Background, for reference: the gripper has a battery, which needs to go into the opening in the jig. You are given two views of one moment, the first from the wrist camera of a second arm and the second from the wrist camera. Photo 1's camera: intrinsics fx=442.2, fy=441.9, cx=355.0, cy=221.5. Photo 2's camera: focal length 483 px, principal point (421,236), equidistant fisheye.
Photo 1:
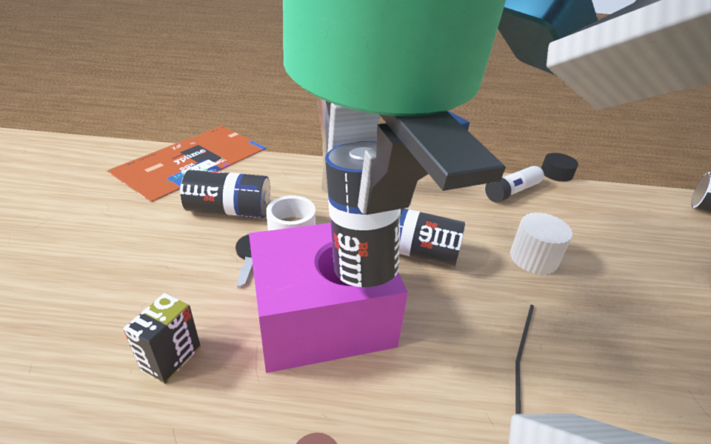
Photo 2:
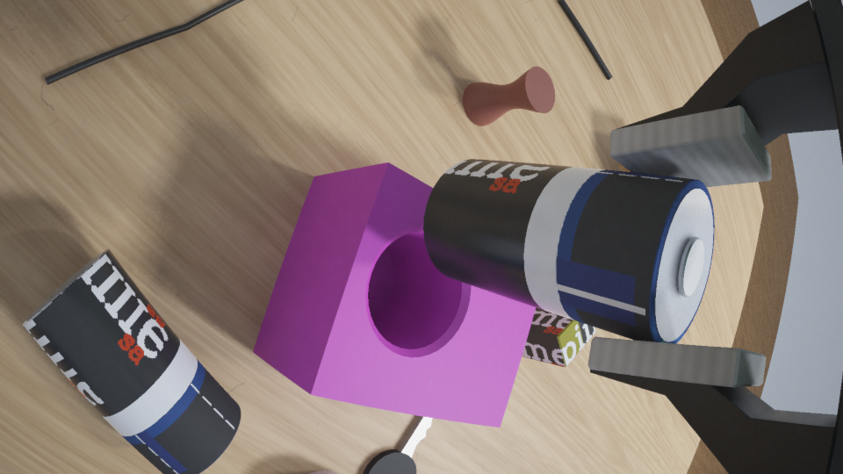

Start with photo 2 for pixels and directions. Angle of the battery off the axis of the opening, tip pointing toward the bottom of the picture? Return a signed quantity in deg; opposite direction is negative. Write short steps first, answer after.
Tip at (470,220)
50 mm back along its center line: (639,255)
If it were straight, that would be at (641,220)
The difference has a component of 34.5 px toward the bottom of the picture
At about 4.97 px/mm, that's 34.5 / 4.97 = 6.9 mm
Its back end leans asin(6.9 / 50) = 8° that way, so its tip points toward the top of the picture
Final answer: -8
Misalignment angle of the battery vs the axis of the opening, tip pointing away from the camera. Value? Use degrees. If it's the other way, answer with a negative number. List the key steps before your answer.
If it were straight, the battery would be seen about 44° from end-on
It's seen about 45° from end-on
Its back end leans 45 - 44 = 1° further from the camera, so its tip points nearer to the camera
Final answer: -1
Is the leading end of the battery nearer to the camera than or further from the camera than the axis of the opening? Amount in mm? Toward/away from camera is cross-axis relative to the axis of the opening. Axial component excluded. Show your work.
Photo 2: tip at (470,220), opening at (422,292)
Photo 1: tip at (366,266), opening at (348,261)
Let g be the gap along the axis, d the offset away from photo 2's camera, and s the offset downward in photo 2
s ≈ -21.1 mm
In photo 2 it looks 9.2 mm out along the axis: 0.63 g + 0.77 d + 0.09 s = 9.2
In photo 1 it looks -2.2 mm out along the axis: 0.73 g - 0.36 d + 0.58 s = -2.2
Solving: g = 14.9 mm, d = 2.3 mm
Final answer: Further, 2.3 mm
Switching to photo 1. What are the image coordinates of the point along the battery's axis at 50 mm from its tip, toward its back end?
(363,177)
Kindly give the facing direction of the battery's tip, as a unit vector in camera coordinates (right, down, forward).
[0.04, 0.85, 0.53]
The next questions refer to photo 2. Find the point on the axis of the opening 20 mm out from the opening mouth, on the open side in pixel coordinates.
(470,301)
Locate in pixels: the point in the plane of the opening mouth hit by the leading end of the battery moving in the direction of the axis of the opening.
(435,220)
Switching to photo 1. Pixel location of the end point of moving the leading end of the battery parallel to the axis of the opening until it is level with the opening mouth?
(364,286)
